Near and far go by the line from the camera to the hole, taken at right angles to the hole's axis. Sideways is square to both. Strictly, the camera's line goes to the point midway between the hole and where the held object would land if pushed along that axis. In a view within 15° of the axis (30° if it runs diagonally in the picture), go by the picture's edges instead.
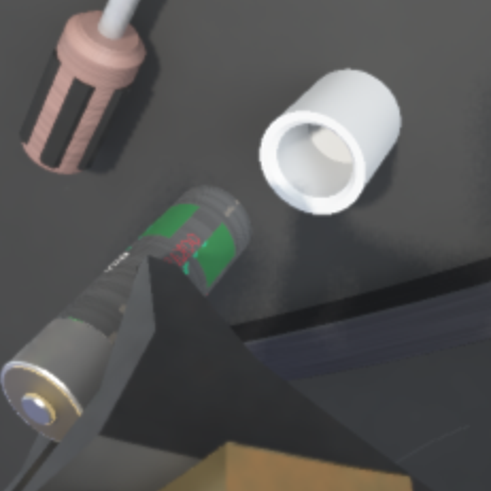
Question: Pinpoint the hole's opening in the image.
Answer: (311,164)

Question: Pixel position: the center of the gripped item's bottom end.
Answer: (215,220)

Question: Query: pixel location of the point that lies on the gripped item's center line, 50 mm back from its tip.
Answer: (41,405)

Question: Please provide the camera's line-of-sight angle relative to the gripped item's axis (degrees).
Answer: 42°

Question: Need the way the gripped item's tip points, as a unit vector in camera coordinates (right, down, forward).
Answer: [0.46, -0.36, 0.81]

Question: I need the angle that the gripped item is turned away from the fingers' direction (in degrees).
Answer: 30°

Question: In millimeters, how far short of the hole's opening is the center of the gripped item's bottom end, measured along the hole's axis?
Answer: 32 mm

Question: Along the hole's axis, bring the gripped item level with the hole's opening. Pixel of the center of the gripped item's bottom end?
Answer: (288,145)

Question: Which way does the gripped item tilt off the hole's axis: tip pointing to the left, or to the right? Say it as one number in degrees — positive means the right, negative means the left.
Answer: -2

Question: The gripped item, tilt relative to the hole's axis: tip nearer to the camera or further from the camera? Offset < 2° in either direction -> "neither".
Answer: neither
